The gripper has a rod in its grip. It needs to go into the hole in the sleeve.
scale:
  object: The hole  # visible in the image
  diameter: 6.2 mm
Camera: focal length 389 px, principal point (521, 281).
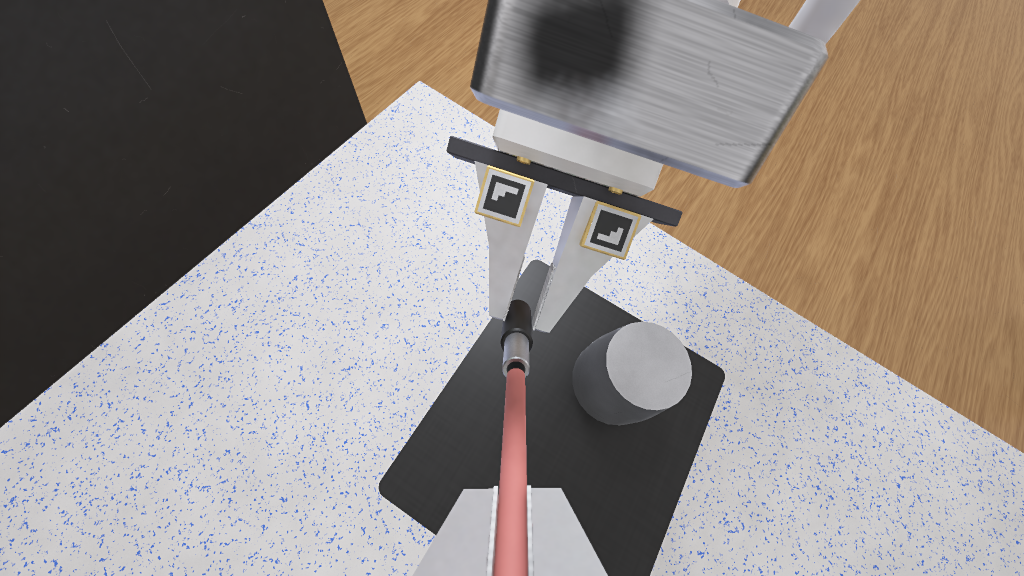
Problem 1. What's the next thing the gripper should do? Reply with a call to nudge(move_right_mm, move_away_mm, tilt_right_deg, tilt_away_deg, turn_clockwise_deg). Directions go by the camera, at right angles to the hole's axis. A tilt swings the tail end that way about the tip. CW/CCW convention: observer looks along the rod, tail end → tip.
nudge(0.0, 0.0, 0, 0, 0)
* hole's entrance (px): (516, 369)
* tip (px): (515, 375)
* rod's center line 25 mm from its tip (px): (514, 427)
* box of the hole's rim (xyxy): [506, 361, 525, 377]
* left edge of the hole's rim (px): (506, 369)
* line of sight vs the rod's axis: 32°
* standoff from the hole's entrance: 3.7 mm
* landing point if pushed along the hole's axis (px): (516, 369)
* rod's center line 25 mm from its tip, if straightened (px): (514, 427)
